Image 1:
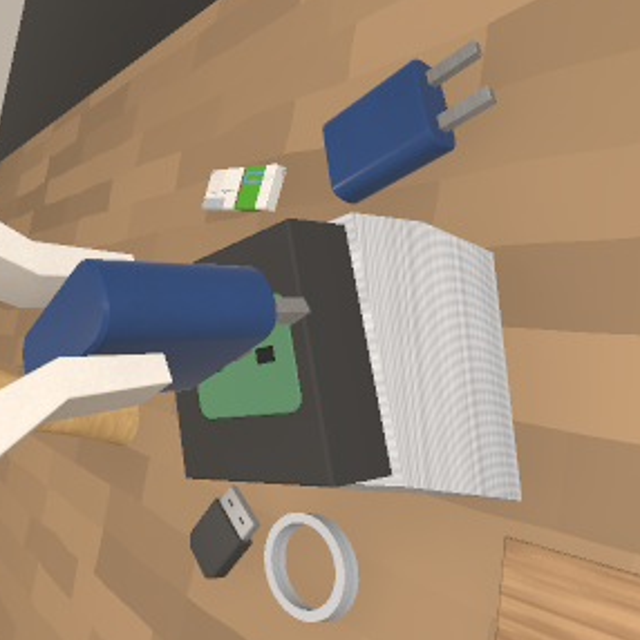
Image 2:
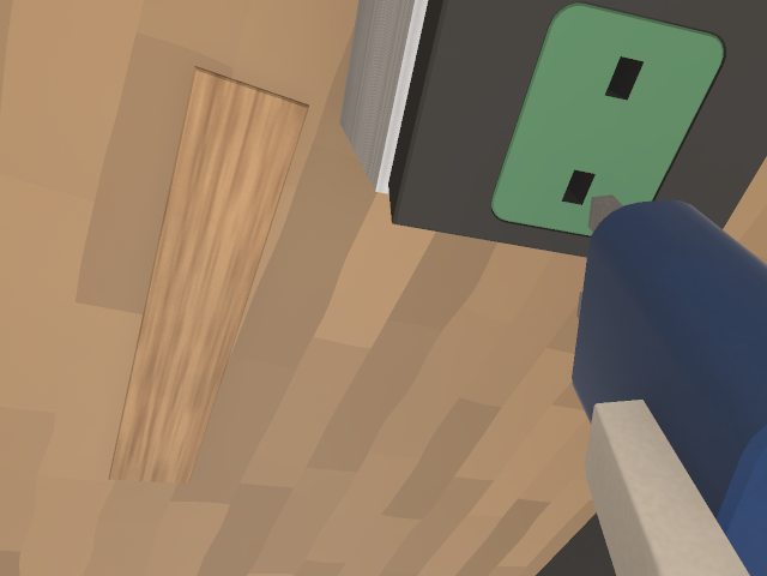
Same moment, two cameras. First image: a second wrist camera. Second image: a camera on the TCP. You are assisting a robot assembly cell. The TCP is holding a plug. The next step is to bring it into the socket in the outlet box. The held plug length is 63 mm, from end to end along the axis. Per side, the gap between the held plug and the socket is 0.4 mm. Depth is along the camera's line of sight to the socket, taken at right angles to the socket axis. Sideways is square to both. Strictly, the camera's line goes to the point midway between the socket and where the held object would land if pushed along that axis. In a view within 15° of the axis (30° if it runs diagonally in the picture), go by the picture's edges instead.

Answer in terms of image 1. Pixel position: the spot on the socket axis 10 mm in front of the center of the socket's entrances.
(213, 361)

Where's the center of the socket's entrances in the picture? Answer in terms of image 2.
(599, 136)

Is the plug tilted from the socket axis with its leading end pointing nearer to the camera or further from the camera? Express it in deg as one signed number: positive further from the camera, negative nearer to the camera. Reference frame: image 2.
0.3

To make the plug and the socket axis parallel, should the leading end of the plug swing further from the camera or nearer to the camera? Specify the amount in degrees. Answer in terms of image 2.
0.3° nearer

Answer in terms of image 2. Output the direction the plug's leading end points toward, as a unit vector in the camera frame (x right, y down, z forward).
[-0.02, -0.53, 0.84]

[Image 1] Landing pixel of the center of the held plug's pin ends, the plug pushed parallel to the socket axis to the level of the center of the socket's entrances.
(293, 331)

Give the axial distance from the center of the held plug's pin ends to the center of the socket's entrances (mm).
8.4

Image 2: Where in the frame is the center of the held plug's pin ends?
(592, 258)

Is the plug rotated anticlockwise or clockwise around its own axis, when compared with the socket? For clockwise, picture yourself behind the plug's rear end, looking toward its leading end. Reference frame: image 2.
anticlockwise

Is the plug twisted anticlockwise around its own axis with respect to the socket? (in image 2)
yes

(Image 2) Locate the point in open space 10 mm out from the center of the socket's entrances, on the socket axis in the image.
(620, 152)

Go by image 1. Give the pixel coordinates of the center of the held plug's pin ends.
(270, 331)

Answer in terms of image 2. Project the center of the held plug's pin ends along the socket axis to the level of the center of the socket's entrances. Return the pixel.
(578, 239)

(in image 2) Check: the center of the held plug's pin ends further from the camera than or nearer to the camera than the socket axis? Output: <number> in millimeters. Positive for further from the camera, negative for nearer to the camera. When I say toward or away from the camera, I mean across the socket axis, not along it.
16.0

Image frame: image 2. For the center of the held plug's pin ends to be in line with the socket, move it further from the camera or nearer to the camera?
nearer

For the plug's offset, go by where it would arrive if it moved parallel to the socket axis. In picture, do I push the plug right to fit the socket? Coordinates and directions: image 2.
Yes

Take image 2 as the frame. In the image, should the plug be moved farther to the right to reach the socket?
Yes

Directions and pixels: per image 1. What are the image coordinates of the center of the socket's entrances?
(238, 360)

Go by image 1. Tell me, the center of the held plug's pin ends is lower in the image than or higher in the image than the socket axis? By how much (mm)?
8.0 mm higher

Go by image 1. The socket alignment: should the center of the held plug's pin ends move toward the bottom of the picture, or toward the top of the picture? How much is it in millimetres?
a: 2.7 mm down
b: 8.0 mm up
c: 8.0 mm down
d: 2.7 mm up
c
